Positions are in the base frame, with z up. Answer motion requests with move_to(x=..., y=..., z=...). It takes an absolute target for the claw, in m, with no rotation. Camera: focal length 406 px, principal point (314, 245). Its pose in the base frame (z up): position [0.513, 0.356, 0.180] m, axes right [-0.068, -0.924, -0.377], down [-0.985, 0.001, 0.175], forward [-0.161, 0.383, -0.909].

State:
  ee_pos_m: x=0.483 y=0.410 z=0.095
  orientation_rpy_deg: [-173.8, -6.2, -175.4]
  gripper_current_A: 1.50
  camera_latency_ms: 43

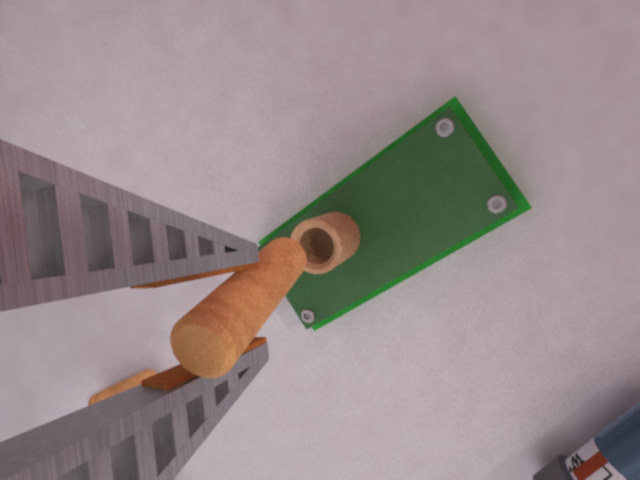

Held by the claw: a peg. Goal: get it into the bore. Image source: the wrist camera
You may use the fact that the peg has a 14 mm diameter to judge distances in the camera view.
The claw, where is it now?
x=0.483 y=0.410 z=0.095
